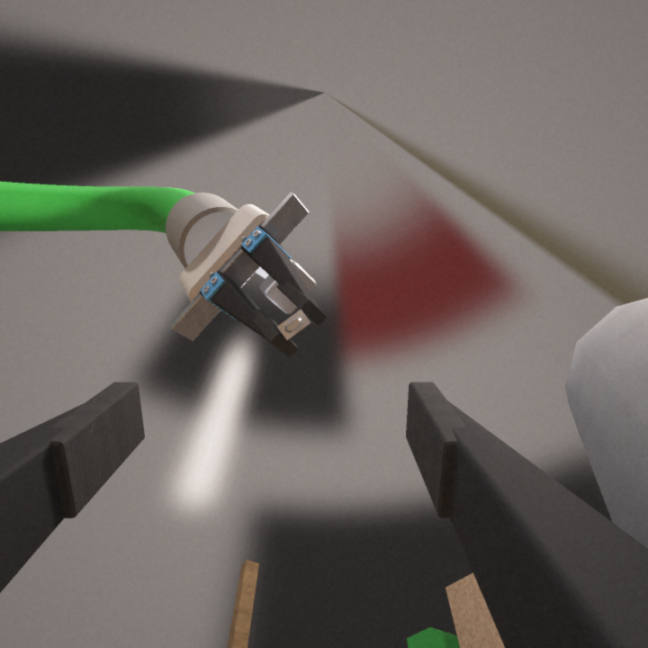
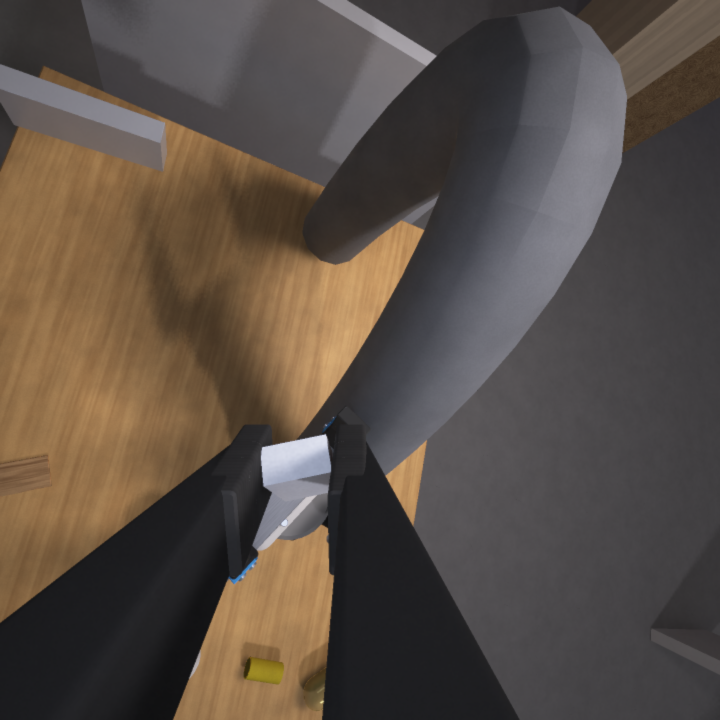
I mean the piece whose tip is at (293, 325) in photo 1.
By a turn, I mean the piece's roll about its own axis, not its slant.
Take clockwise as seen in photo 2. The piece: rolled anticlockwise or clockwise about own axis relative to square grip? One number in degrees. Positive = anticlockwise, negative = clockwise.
11.2

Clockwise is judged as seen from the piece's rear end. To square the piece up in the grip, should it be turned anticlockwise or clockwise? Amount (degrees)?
11.2° clockwise

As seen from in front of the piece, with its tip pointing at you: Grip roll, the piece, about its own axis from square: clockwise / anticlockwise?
Clockwise

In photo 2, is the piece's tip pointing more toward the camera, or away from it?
Away
